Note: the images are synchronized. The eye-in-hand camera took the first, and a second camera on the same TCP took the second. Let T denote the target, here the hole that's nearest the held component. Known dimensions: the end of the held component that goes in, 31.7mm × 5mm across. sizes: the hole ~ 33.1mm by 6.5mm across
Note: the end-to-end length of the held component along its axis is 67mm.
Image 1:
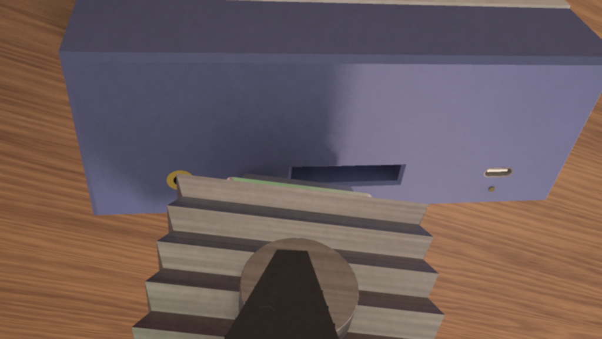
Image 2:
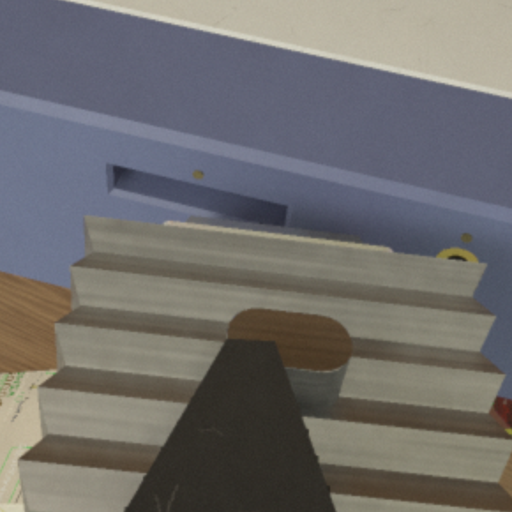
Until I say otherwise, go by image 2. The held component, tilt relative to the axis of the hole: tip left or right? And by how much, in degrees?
Left, 10°

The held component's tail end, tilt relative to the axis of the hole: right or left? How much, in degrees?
Right, 10°

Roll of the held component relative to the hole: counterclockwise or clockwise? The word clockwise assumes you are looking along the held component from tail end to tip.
Clockwise

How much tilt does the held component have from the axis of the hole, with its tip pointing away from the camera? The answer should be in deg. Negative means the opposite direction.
5

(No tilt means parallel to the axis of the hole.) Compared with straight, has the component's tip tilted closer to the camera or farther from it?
Farther from the camera.

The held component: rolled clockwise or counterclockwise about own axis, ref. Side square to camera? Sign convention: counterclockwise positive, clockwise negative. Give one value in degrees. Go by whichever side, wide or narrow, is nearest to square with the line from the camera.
-5
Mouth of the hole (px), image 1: (346, 176)
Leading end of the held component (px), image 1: (297, 185)
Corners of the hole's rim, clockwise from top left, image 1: (292, 169), (402, 166), (398, 182), (290, 185)
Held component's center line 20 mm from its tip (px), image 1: (293, 240)
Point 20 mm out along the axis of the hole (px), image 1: (360, 225)
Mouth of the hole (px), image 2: (197, 200)
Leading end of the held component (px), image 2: (273, 234)
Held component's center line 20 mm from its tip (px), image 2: (268, 322)
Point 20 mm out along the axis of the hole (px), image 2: (164, 283)
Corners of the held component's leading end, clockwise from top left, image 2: (191, 215), (358, 235), (353, 253), (189, 234)
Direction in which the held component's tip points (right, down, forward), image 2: [0.05, -0.70, 0.71]
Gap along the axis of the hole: 4 mm
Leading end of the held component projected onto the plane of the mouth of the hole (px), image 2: (278, 220)
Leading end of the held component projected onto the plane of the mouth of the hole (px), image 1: (295, 177)
